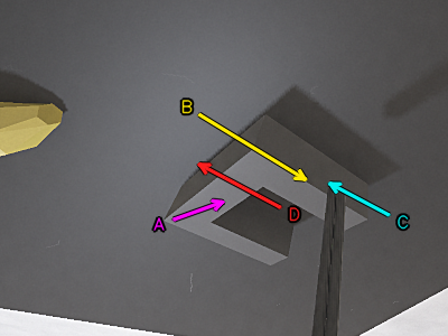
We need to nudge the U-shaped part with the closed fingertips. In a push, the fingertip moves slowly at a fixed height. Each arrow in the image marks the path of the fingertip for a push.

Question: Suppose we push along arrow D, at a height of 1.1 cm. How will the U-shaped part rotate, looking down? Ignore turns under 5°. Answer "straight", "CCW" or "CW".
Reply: straight

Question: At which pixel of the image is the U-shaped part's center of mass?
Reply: (258, 196)
